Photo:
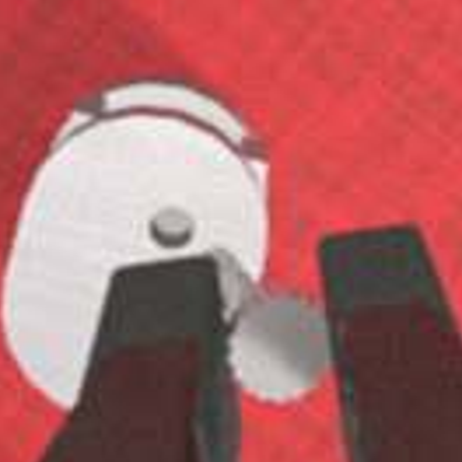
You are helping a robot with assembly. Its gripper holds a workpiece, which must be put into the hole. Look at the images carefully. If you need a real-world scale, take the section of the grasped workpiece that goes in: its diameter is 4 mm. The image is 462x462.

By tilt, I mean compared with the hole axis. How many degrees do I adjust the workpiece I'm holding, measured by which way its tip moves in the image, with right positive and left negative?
11°
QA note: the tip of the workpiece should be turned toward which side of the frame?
Right
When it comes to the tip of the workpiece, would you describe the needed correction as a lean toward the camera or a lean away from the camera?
Toward
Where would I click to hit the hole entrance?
(171, 228)
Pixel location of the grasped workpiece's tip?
(216, 263)
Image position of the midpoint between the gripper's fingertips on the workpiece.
(277, 328)
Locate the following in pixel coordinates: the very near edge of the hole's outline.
(174, 206)
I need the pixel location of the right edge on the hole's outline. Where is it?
(194, 230)
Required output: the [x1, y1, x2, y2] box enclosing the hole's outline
[148, 206, 194, 250]
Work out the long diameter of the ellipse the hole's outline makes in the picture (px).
47
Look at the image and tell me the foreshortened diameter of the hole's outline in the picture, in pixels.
45
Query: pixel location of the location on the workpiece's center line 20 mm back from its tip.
(256, 314)
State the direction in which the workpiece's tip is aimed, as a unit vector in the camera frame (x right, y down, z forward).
[-0.29, -0.15, 0.95]
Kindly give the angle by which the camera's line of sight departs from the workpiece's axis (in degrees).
18
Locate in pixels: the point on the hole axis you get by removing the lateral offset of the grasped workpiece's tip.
(168, 247)
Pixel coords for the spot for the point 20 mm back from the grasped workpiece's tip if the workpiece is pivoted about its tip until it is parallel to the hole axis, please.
(212, 323)
